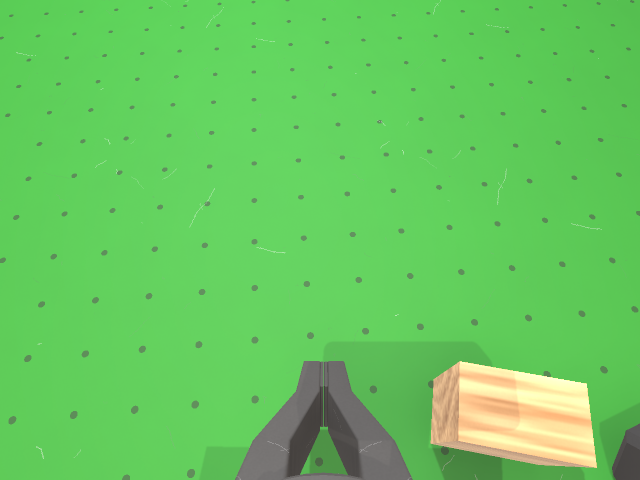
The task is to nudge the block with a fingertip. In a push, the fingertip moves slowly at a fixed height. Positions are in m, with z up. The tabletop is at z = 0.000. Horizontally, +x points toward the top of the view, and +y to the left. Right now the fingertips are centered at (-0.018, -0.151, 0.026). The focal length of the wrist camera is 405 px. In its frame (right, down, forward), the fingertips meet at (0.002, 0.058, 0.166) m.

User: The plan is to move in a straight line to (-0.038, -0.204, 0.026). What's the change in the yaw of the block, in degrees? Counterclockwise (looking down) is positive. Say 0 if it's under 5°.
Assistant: 23
